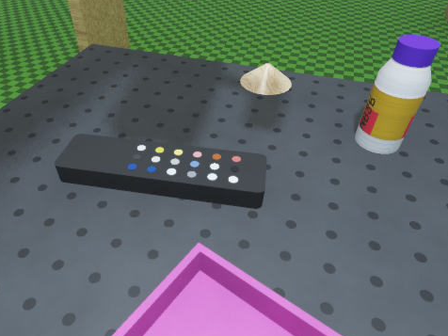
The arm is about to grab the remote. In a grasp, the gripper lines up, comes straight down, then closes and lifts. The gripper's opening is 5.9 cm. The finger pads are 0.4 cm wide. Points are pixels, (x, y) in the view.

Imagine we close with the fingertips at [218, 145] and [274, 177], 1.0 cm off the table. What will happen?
A finger catches its edge, and pushes it aside.
